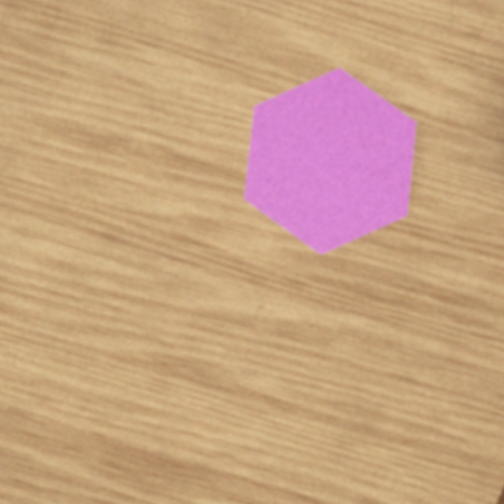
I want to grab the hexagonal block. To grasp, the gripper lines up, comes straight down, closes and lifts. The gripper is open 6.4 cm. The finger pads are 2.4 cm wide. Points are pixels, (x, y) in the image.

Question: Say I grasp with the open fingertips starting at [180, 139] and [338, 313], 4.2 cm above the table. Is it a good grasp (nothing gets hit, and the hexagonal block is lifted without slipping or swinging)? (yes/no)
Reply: no
